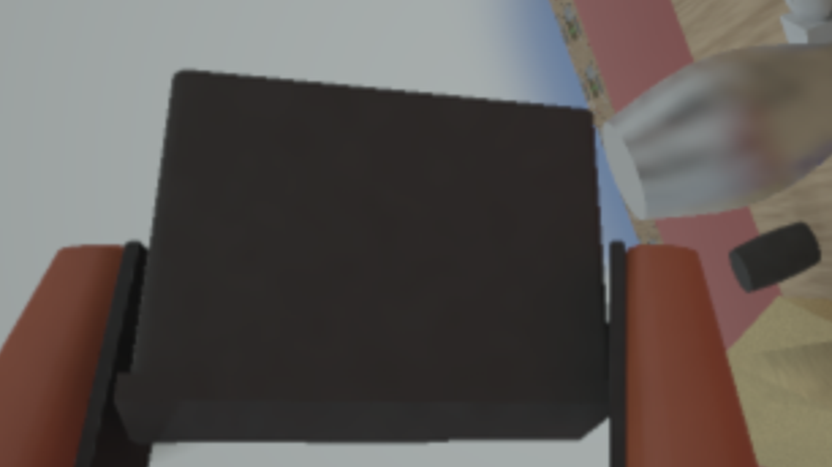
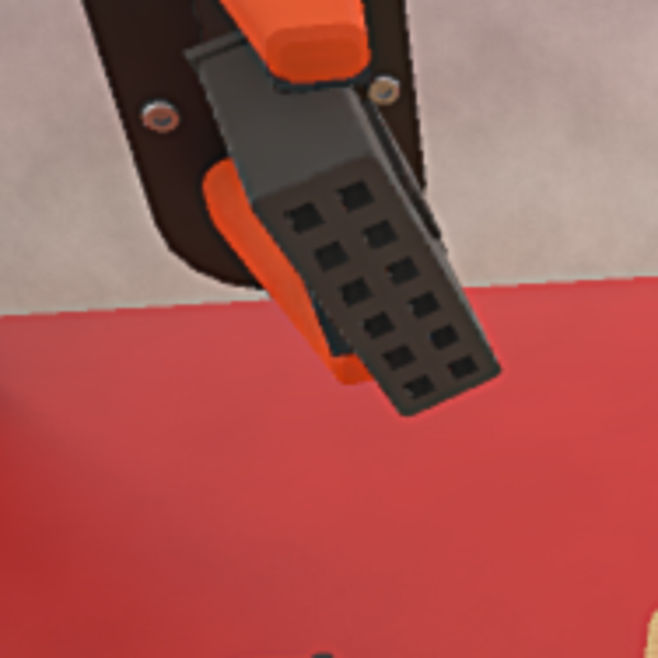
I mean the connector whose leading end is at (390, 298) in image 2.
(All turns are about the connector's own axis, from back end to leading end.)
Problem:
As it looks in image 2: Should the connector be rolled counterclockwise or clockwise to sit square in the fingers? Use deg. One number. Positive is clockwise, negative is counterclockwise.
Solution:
18

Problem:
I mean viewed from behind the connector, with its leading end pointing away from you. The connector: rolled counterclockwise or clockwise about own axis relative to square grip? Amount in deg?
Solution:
clockwise, 18 deg

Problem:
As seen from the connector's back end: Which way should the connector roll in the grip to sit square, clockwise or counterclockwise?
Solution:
counterclockwise
